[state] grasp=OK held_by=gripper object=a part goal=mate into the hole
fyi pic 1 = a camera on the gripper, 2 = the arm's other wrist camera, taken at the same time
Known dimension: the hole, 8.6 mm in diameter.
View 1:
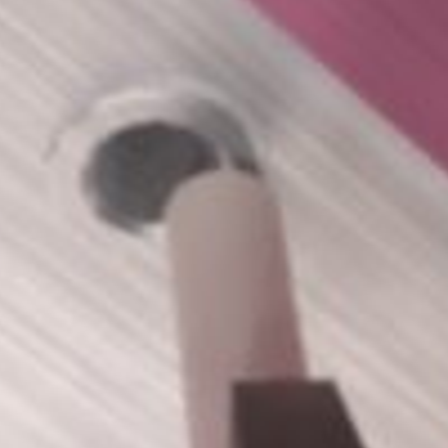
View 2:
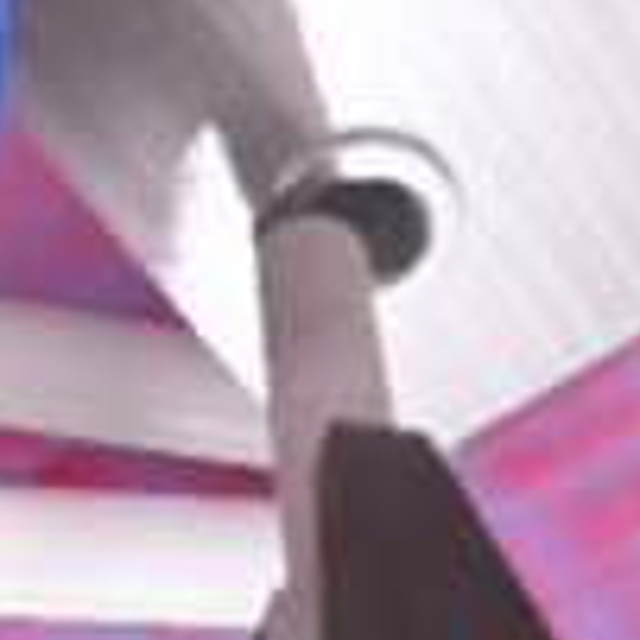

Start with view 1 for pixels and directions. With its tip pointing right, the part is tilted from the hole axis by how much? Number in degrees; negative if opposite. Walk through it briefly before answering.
Tip at (222, 217)
10 mm back along its center line: (236, 319)
If it were straight, that would be at (223, 324)
The difference has a component of 13.2 px right
At about 16.8 px/mm, that's 13.2 / 16.8 = 0.8 mm
Its rear end leans asin(0.8 / 10) = 5° that way, so its tip points left
Final answer: -5
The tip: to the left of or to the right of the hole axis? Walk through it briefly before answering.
Tip at (222, 217), hole at (157, 180)
Gap along the axis ≈ 3.5 mm
Pushed straight in, it lands at (222, 182)
Its miss has a component of 64.7 px right
Scale that way ≈ 15.48 px/mm
Offset = 64.7 / 15.48 = 4.2 mm
Final answer: right
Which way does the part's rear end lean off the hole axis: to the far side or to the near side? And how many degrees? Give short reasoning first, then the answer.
If it were straight, the part would be seen about 40° from end-on
It's seen about 38° from end-on
Its rear end leans 40 - 38 = 2° to the near side, so its tip points to the far side
Final answer: 2 degrees to the near side
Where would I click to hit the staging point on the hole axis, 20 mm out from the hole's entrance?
(151, 399)
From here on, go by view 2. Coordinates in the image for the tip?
(309, 263)
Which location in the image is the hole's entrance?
(360, 237)
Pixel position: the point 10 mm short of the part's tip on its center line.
(324, 364)
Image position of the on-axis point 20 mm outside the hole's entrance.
(426, 434)
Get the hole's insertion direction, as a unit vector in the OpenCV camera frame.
[-0.09, -0.55, 0.83]
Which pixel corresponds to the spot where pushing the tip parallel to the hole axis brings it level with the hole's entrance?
(299, 231)
